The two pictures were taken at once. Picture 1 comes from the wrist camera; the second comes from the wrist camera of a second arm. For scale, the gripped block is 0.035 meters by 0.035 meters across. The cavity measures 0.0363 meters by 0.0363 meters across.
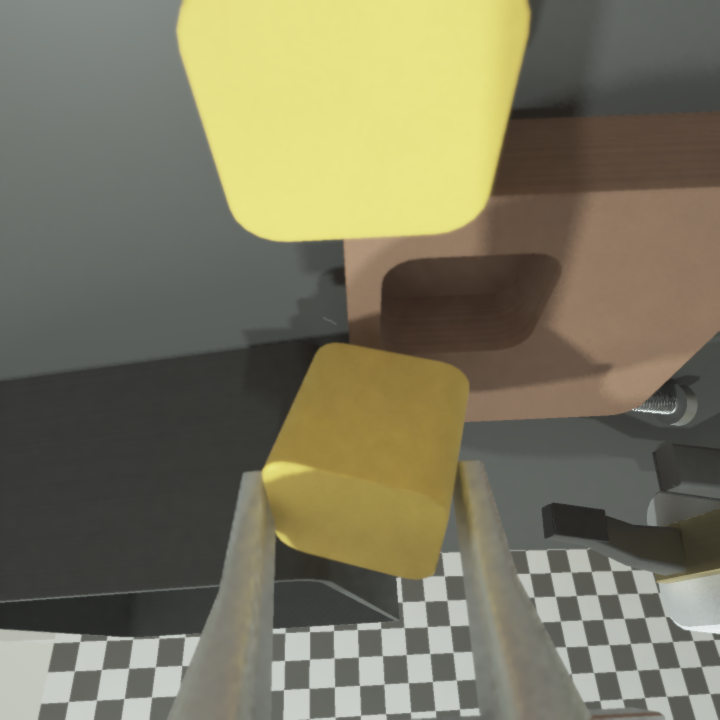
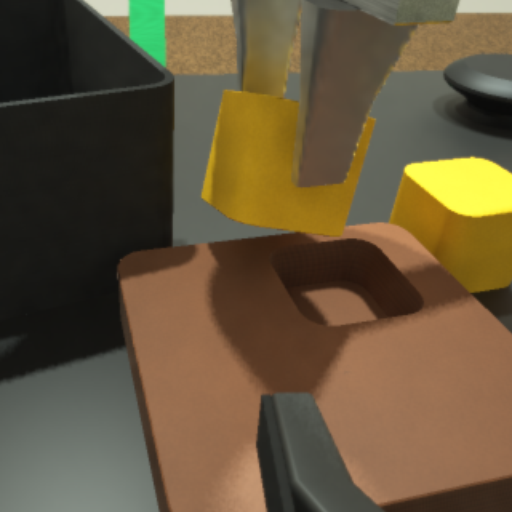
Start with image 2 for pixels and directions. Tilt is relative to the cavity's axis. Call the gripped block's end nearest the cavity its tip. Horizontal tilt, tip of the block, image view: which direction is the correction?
Right
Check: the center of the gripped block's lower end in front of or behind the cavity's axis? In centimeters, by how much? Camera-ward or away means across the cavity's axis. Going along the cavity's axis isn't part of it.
behind, 0.6 cm
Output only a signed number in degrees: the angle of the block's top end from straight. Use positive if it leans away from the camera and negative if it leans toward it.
22.3
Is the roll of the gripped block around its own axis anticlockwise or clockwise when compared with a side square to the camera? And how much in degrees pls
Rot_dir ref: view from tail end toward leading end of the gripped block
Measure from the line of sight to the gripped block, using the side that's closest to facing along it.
anticlockwise, 27.0°
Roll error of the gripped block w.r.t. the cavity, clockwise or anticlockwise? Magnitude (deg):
anticlockwise, 0.5°
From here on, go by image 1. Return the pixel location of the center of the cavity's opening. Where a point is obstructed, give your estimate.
(462, 310)
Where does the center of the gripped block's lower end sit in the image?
(388, 404)
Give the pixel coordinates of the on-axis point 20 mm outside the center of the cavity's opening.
(476, 392)
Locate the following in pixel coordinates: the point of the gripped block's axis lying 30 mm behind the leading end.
(355, 517)
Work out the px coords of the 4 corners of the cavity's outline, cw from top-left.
(382, 259), (572, 251), (524, 349), (378, 355)
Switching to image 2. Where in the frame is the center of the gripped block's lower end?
(268, 215)
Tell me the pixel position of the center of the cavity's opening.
(342, 277)
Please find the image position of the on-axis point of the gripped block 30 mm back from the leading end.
(294, 111)
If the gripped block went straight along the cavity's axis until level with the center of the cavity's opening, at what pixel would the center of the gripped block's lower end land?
(263, 251)
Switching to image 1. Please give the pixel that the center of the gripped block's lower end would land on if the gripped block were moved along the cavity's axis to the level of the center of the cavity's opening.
(384, 355)
